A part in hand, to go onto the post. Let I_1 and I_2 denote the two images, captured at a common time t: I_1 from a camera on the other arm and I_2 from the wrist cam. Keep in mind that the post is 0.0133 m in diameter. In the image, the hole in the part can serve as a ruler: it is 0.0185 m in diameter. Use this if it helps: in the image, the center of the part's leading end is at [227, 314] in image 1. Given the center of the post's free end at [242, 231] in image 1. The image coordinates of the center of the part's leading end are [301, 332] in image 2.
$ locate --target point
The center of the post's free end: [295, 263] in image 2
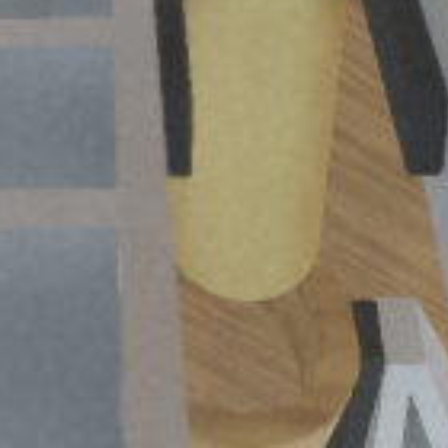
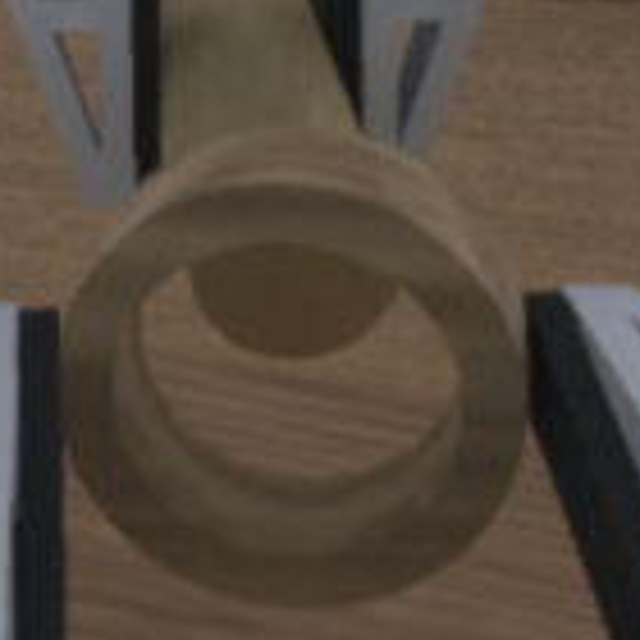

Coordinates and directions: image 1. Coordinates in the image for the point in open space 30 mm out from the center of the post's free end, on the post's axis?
[230, 414]
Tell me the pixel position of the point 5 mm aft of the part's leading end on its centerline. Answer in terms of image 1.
[215, 344]
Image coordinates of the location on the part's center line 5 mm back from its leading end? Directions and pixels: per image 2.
[292, 371]
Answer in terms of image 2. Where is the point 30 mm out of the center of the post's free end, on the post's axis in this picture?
[363, 513]
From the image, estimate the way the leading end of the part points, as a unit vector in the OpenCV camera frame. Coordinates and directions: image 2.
[0.20, -0.32, 0.93]
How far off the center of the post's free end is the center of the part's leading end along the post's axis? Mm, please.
11.4 mm
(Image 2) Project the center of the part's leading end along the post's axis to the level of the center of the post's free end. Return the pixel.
[280, 252]
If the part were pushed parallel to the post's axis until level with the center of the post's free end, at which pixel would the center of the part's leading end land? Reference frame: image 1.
[232, 239]
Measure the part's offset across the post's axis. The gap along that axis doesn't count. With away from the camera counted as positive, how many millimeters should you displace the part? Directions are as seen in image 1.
0.9 mm
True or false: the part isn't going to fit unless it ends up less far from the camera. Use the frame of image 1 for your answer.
False
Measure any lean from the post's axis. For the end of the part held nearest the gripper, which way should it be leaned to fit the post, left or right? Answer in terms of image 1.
right
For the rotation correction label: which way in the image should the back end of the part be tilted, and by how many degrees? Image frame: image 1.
Right, 12°
